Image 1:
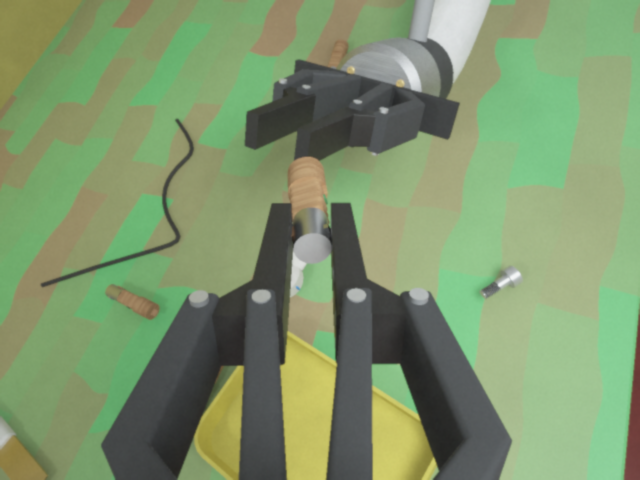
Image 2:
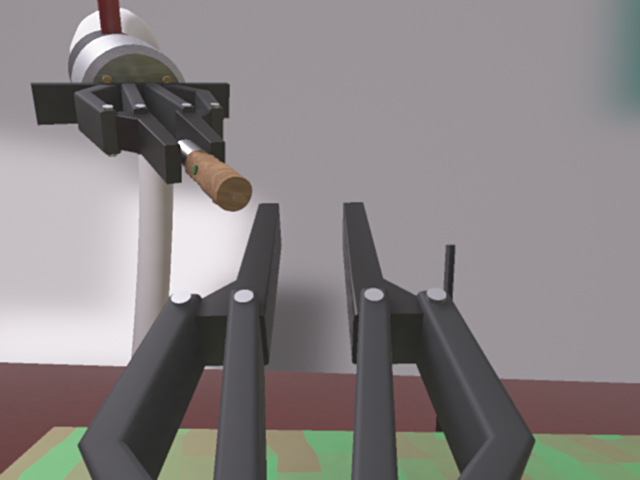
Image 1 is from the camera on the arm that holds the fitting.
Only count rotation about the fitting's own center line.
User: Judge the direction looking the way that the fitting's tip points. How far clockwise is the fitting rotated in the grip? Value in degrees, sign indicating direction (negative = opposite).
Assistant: -16.9
